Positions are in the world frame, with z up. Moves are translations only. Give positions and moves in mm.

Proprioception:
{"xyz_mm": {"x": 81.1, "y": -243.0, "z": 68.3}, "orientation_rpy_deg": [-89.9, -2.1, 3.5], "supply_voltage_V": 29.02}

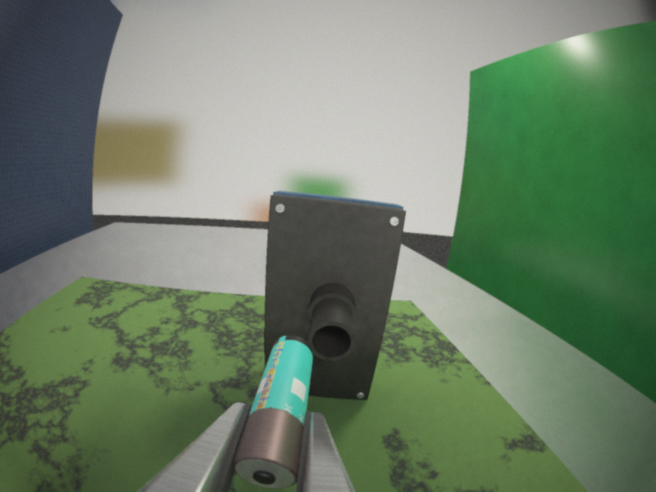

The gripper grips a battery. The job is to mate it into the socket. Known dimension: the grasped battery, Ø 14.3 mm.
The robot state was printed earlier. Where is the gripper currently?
{"x": 81.1, "y": -243.0, "z": 68.3}
